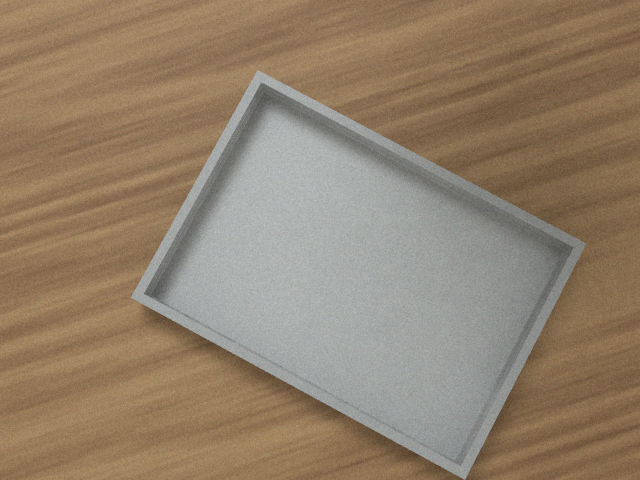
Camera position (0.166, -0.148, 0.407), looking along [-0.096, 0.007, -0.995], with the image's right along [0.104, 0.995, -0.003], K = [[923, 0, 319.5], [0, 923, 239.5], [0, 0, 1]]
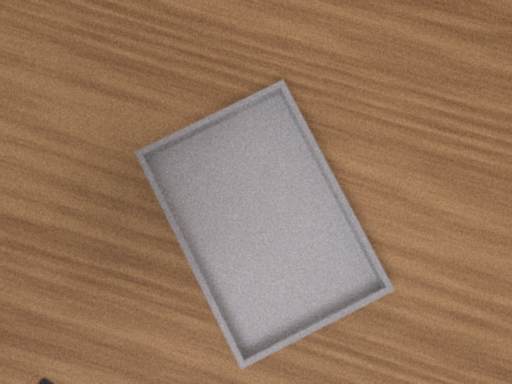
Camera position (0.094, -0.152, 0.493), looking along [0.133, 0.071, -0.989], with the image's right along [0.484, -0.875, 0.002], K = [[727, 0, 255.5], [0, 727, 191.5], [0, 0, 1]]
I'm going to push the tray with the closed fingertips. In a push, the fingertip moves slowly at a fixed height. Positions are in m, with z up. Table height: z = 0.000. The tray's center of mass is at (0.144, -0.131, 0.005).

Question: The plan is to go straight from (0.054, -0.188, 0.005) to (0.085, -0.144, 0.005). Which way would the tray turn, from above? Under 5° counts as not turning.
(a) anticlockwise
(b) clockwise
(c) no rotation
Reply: b
